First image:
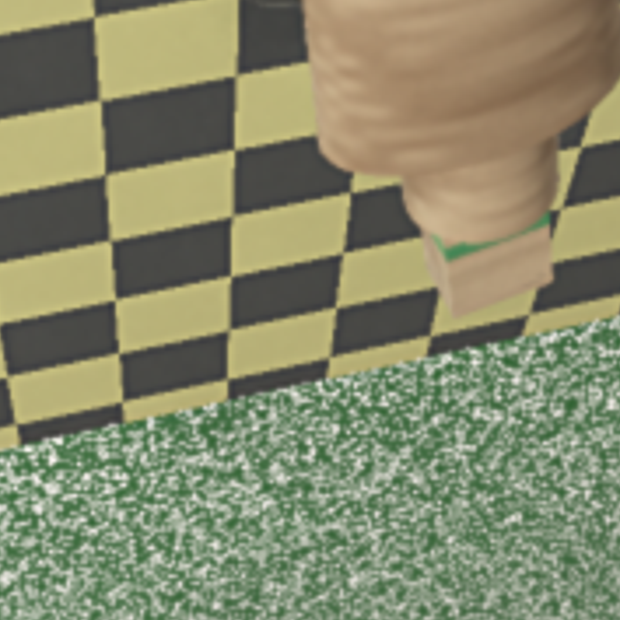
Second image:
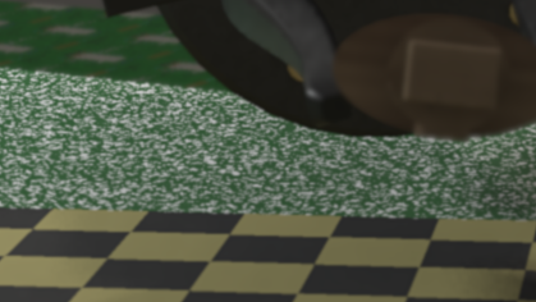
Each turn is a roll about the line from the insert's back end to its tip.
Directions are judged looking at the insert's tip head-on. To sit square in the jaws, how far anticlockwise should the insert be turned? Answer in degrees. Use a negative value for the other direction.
20
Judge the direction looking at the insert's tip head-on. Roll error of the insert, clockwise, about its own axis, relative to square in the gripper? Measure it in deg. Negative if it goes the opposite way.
20
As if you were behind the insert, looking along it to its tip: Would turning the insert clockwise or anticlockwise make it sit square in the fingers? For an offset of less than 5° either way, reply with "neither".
Clockwise
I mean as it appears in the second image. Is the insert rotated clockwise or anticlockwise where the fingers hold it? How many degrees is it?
Clockwise, 20°
